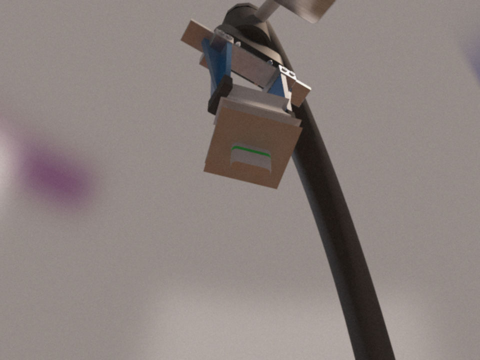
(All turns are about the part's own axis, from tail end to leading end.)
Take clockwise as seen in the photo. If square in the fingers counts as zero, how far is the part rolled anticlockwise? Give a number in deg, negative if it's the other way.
15.0
